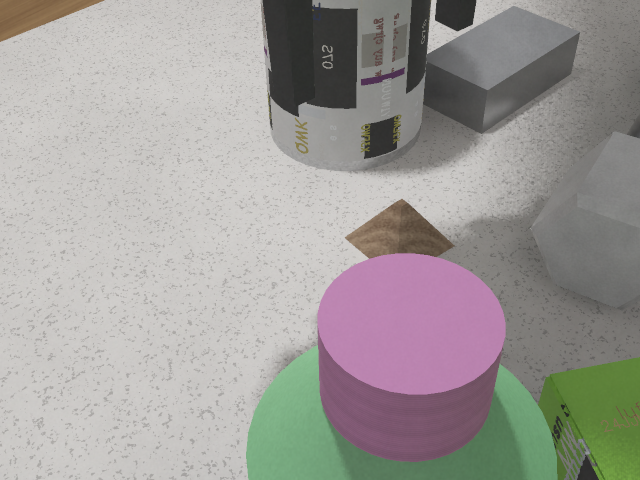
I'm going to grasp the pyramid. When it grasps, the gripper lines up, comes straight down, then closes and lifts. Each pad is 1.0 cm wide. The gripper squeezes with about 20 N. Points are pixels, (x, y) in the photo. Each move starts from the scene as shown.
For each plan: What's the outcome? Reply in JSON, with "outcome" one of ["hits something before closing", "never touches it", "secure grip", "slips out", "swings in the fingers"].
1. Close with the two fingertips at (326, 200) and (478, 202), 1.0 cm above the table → {"outcome": "slips out"}
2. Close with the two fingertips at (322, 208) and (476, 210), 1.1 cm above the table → {"outcome": "slips out"}
